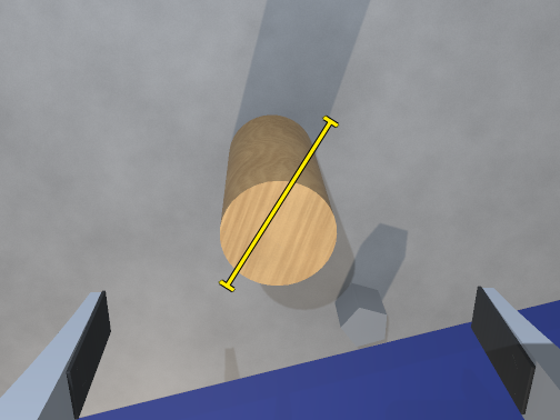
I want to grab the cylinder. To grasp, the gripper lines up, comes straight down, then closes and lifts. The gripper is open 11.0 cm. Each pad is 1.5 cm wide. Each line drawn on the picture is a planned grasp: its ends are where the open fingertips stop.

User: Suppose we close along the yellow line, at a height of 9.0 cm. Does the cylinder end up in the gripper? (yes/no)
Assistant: yes
